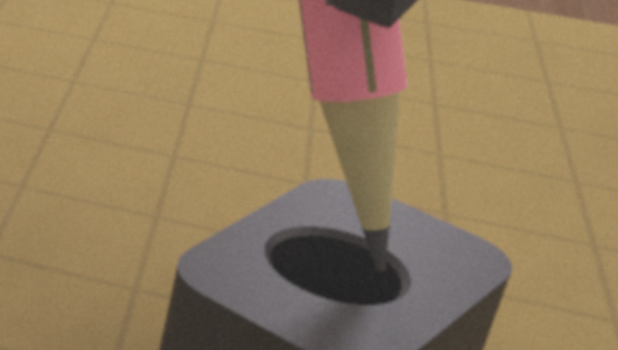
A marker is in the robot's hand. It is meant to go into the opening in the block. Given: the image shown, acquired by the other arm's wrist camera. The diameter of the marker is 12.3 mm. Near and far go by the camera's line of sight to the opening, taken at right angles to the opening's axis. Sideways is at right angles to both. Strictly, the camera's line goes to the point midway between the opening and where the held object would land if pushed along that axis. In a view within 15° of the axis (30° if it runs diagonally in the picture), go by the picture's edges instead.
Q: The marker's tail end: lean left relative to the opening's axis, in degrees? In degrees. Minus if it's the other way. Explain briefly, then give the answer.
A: Lower end at (381, 269)
30 mm back along its center line: (354, 61)
If it were straight, that would be at (439, 77)
The difference has a component of 86.9 px left
At about 8.14 px/mm, that's 86.9 / 8.14 = 10.7 mm
Its tail end leans asin(10.7 / 30) = 21° that way, so its lower end points right
=> 21
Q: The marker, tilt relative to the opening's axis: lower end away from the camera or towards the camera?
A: Towards
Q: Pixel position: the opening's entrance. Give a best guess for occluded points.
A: (336, 263)
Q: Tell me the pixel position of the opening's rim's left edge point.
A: (272, 245)
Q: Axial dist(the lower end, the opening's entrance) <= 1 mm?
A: Yes
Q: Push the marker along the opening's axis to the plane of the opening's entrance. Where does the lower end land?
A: (380, 272)
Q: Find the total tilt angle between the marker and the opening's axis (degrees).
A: 23 degrees
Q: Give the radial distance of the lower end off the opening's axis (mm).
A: 5.9 mm
